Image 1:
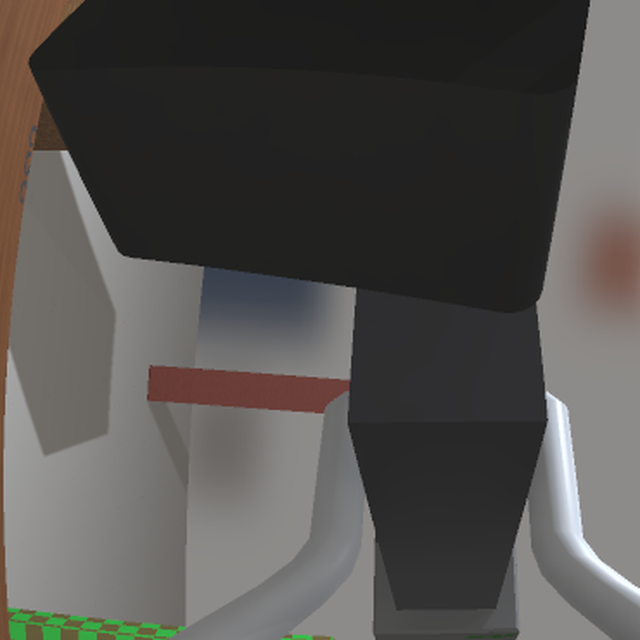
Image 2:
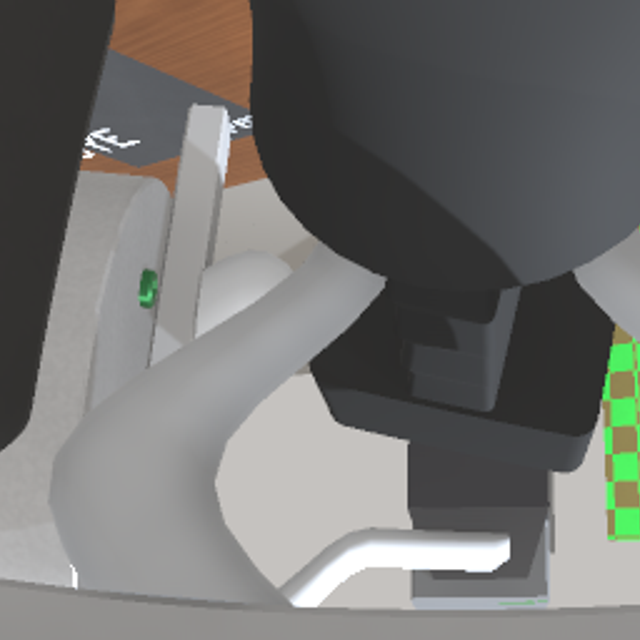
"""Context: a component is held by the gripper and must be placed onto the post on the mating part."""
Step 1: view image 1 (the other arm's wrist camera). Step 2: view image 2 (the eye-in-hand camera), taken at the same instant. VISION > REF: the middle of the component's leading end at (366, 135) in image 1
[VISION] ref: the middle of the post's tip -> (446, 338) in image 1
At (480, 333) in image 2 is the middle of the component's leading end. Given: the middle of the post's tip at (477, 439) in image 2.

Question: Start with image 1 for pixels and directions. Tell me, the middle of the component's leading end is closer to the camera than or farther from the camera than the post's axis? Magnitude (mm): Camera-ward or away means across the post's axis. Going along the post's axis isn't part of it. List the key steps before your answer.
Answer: Image 1: leading end at (366, 135), post at (446, 338)
Image 2: leading end at (480, 333), post at (477, 439)
Let g be the gap along the axis, d the offset away from image 1's camera, and s the offset to the right in image 1
s ≈ -5.1 mm
In image 1 it looks 13.2 mm out along the axis: 0.57 g + 0.82 d + 0.06 s = 13.2
In image 2 it looks 0.5 mm across the axis (right is positive): 1.0 d + 0.03 s = 0.5
Solving: g = 22.8 mm, d = 0.7 mm
So: 0.7 mm farther
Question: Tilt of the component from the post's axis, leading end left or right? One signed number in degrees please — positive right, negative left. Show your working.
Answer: Leading end at (366, 135)
10 mm back along its center line: (353, 1)
If it were straight, that would be at (353, 1)
The difference has a component of 0.0 px left
At about 18.22 px/mm, that's 0.0 / 18.22 = 0.0 mm
Its rear end leans asin(0.0 / 10) = 0° that way
So: 0
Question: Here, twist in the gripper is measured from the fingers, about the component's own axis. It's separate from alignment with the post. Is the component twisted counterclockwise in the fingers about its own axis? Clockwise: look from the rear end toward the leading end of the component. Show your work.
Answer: Across its leading end, its midline runs from (192, 123) to (564, 164)
Square in the fingers, that would run from (178, 149) to (564, 136)
So it's rolled about 13° clockwise
So: No
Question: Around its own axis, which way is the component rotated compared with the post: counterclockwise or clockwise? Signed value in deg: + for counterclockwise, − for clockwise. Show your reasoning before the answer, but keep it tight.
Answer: Across its leading end, its midline runs from (192, 123) to (564, 164)
Matched to the post, that would run from (178, 149) to (564, 136)
So it's rolled about 13° clockwise
So: -13
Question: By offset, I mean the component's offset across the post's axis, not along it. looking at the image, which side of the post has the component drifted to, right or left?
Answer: left
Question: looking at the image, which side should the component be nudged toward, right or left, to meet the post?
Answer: right
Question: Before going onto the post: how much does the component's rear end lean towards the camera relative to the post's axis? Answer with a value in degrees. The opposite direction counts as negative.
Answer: 0
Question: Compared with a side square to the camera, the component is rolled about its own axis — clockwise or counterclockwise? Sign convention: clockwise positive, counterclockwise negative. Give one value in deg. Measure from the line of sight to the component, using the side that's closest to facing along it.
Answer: +20
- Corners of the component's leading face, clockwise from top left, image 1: (261, 29), (581, 60), (536, 322), (106, 258)
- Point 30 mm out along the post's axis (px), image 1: (447, 38)
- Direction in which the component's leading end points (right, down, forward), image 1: [0.00, 0.46, 0.89]
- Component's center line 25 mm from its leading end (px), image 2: (478, 220)
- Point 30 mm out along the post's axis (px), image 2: (475, 355)
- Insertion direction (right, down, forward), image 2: [0.03, 0.56, 0.83]
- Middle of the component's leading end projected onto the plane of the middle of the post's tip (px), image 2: (481, 399)
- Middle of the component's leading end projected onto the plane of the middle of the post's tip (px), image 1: (388, 335)
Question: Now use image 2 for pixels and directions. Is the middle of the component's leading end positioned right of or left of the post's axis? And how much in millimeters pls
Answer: 0.5 mm right
